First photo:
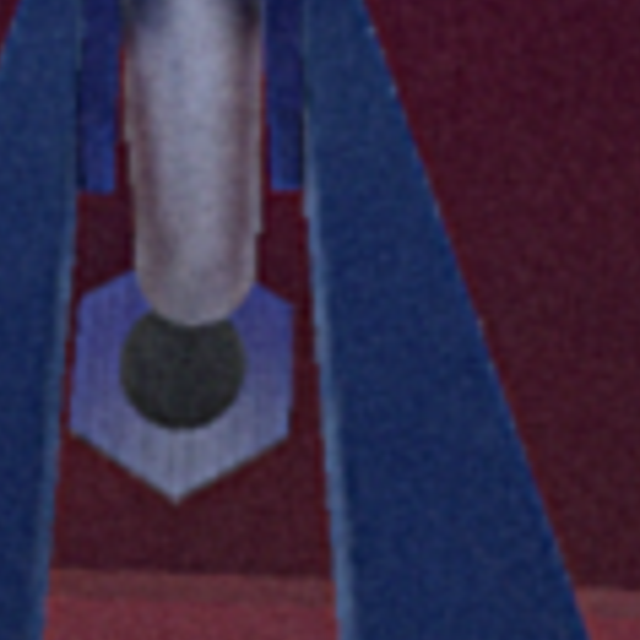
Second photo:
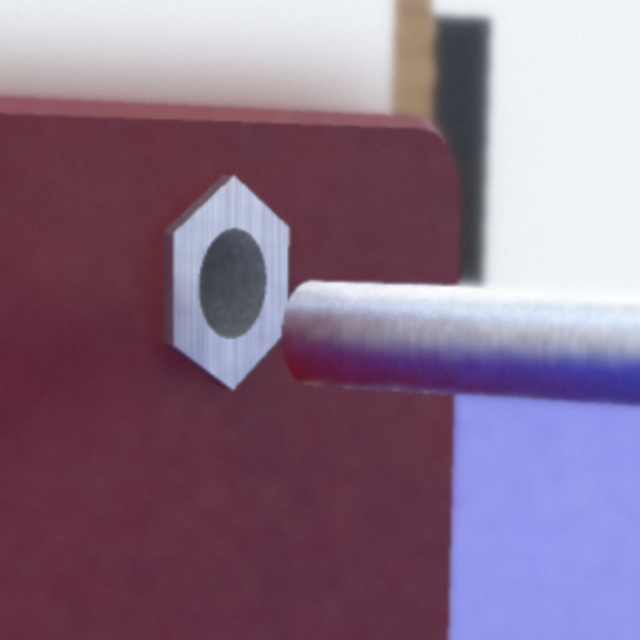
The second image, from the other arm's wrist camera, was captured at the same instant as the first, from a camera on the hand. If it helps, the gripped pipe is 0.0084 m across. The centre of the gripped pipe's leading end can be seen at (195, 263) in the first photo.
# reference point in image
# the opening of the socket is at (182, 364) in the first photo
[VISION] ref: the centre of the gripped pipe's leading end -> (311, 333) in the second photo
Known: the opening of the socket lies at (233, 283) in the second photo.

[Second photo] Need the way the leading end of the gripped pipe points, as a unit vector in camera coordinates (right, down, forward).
[-0.89, -0.07, 0.44]
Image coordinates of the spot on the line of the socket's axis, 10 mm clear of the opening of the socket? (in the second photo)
(332, 292)
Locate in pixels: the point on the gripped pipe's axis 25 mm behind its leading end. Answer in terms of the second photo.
(587, 347)
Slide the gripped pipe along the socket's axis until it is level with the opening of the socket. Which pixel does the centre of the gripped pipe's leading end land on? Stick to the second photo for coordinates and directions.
(227, 324)
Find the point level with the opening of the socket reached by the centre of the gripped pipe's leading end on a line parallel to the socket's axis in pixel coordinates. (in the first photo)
(195, 317)
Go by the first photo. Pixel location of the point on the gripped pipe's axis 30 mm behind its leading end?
(192, 55)
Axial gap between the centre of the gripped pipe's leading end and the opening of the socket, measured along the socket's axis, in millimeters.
8.5 mm
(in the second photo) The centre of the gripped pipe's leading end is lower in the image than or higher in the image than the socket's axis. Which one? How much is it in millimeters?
Lower, 3.5 mm
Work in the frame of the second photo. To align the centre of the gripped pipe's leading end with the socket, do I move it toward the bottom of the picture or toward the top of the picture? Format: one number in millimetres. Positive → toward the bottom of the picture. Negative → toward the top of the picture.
-3.5
